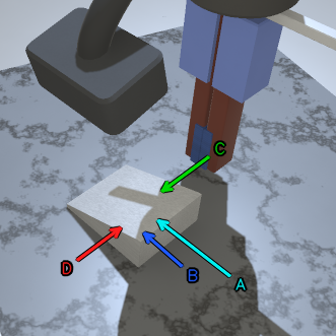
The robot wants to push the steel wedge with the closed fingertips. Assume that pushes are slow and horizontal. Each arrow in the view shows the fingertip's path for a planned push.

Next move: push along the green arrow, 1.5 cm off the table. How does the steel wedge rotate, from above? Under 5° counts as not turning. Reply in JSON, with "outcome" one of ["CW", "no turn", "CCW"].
{"outcome": "no turn"}
